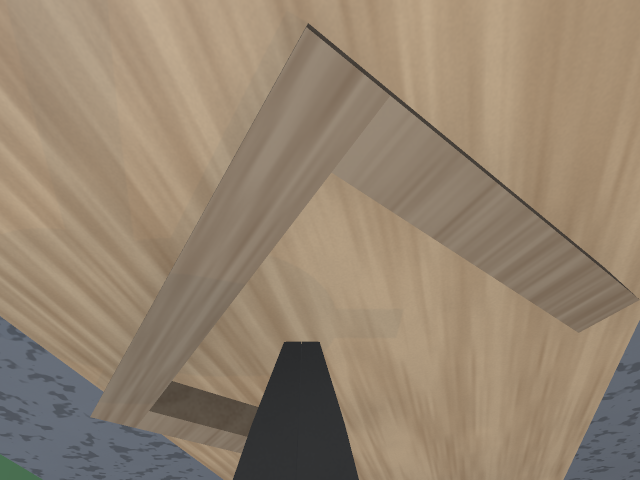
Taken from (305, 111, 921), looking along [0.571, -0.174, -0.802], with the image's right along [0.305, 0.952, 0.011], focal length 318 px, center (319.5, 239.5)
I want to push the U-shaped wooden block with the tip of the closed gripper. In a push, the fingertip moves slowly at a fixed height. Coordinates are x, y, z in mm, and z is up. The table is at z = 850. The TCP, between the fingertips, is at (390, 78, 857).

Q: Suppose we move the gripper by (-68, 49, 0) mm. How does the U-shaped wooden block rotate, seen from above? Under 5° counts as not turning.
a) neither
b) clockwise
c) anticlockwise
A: a

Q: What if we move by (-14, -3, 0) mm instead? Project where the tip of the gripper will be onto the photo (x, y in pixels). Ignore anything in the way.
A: (277, 321)
